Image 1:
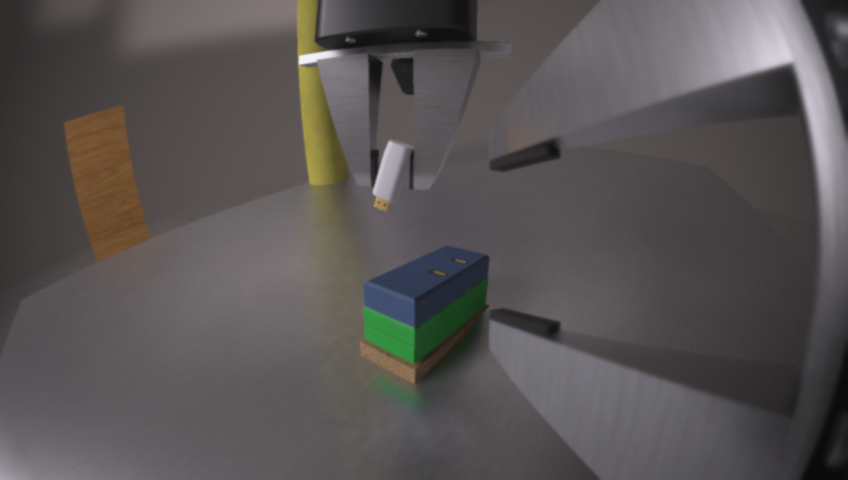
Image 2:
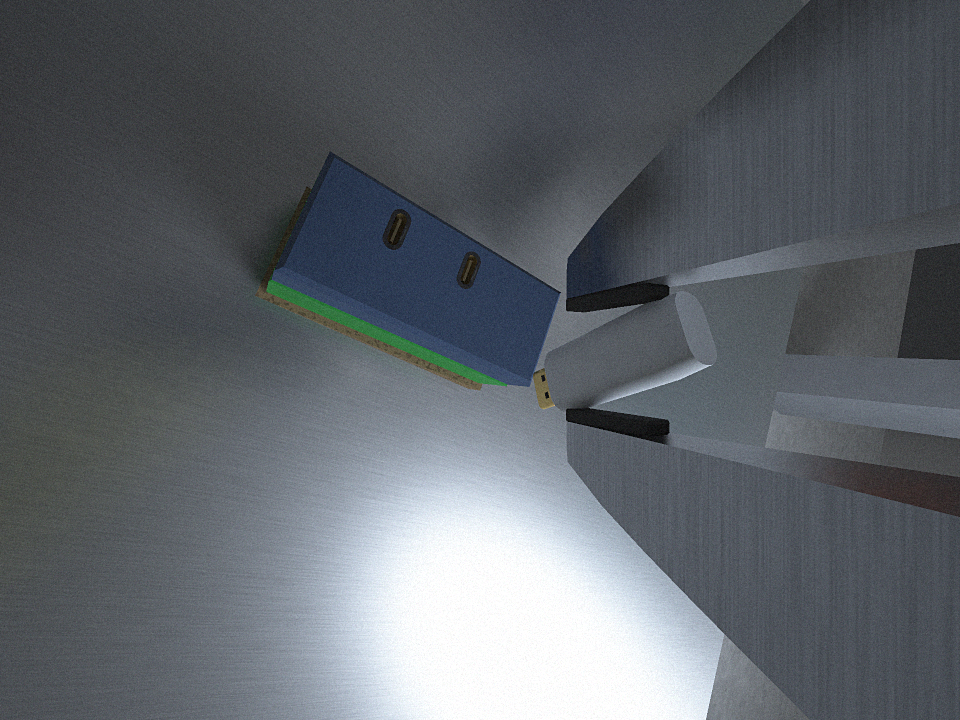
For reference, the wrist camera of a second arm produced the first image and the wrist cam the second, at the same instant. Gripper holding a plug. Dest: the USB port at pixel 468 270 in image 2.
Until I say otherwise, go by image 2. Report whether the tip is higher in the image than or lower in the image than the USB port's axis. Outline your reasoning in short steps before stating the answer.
Tip at (539, 390), USB port at (468, 270)
Gap along the axis ≈ 32.6 mm
Pushed straight in, it lands at (470, 382)
Its miss has a component of 111.6 px toward the bottom of the picture
Scale that way ≈ 3.56 px/mm
Offset = 111.6 / 3.56 = 31.3 mm
Final answer: lower
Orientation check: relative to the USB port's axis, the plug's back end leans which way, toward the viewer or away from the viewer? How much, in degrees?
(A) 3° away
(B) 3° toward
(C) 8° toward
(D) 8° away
D
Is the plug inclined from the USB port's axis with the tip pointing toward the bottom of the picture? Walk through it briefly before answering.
Tip at (539, 390)
30 mm back along its center line: (660, 341)
If it were straight, that would be at (657, 404)
The difference has a component of 57.7 px toward the top of the picture
At about 6.37 px/mm, that's 57.7 / 6.37 = 9.1 mm
Its back end leans asin(9.1 / 30) = 18° that way, so its tip points toward the bottom of the picture
Final answer: yes
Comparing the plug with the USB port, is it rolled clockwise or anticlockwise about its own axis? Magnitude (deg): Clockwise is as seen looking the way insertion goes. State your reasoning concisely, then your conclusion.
Across its tip, its midline runs from (535, 372) to (543, 409)
Matched to the USB port, that would run from (541, 373) to (537, 408)
So it's rolled about 22° anticlockwise
Final answer: anticlockwise, 22°
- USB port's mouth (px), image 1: (438, 272)
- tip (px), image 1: (381, 208)
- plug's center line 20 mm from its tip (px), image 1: (391, 173)
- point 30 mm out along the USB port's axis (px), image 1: (440, 217)
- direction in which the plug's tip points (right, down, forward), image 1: [-0.31, 0.84, 0.44]
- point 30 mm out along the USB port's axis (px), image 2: (530, 245)
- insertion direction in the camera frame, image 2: [-0.48, -0.01, 0.88]
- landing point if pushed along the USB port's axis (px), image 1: (382, 266)
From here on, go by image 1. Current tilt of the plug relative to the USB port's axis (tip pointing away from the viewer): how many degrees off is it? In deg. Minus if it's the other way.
+11
